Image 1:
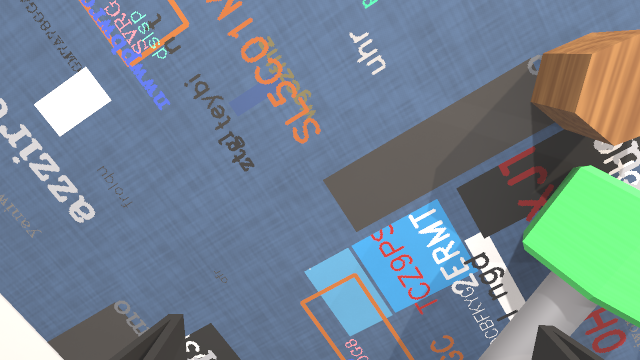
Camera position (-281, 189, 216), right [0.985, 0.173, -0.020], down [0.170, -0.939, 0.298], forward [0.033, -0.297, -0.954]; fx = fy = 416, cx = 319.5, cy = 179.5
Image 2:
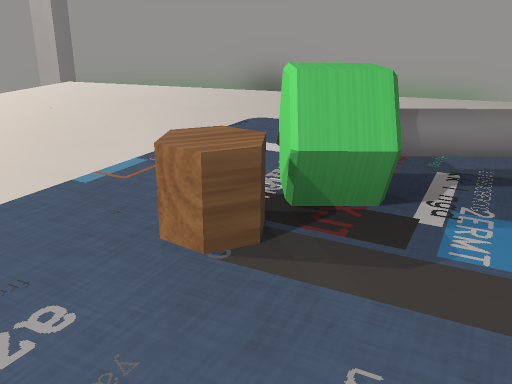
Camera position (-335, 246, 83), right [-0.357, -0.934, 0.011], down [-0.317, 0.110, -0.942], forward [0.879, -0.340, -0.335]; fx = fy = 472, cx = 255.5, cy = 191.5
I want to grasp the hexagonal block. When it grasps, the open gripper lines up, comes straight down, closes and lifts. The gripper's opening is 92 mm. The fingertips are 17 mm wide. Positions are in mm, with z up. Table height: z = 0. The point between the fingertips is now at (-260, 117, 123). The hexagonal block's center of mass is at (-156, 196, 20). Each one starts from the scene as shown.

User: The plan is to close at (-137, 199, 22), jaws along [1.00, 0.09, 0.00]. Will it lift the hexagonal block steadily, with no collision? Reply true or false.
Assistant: true

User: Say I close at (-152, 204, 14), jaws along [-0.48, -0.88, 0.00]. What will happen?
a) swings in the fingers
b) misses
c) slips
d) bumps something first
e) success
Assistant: e

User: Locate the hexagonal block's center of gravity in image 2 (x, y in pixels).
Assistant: (213, 184)

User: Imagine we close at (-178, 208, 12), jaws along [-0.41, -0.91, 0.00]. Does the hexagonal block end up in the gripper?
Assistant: No.

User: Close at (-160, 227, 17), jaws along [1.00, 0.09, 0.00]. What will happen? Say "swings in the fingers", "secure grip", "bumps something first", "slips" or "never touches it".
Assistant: slips

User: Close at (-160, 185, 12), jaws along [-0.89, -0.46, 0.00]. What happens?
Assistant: It's held firmly, and lifts cleanly.

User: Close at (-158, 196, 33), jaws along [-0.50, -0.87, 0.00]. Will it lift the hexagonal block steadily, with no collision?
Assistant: Yes.

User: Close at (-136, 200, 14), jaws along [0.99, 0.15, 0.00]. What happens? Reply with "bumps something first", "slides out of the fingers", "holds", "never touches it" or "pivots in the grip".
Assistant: holds

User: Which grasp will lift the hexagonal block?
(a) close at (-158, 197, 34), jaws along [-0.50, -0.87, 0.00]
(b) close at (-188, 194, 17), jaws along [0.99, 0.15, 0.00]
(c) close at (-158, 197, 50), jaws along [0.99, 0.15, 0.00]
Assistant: (a)
